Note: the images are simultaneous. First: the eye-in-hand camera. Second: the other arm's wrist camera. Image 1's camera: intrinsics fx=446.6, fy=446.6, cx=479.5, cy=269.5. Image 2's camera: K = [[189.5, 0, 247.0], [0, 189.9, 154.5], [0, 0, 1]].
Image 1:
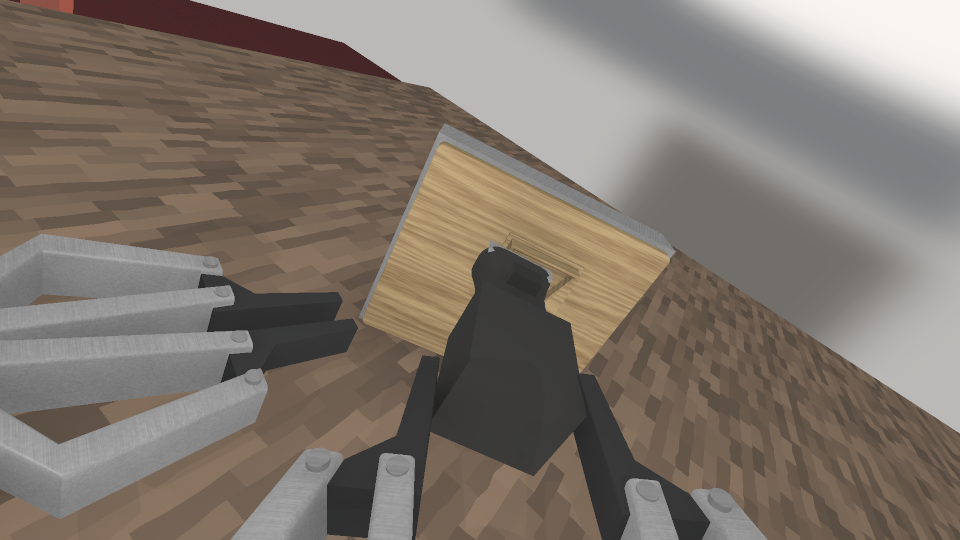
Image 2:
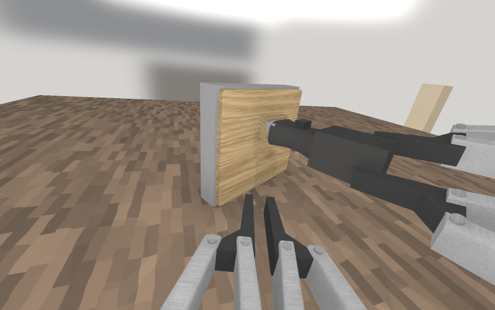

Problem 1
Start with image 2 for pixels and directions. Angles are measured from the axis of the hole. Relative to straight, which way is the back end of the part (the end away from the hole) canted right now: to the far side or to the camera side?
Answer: Camera side

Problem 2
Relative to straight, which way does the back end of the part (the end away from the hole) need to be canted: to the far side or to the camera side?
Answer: Far side

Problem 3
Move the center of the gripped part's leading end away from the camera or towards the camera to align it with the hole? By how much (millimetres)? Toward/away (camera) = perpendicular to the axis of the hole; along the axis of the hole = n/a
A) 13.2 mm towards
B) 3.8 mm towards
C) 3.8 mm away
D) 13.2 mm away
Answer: D

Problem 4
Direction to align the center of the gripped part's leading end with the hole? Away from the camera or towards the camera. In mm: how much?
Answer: Away, 13.2 mm
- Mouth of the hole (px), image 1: (534, 280)
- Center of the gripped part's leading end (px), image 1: (511, 271)
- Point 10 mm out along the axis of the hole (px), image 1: (535, 292)
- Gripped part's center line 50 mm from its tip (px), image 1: (507, 338)
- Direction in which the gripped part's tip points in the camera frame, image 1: [0.08, -0.45, 0.89]
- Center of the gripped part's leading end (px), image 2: (274, 129)
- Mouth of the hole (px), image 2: (277, 128)
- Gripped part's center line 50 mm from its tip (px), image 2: (328, 146)
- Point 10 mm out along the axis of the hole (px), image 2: (286, 131)
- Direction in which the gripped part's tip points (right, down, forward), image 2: [-0.70, -0.34, 0.63]
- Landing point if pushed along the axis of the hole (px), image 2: (269, 128)
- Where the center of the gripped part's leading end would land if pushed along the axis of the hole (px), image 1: (510, 264)
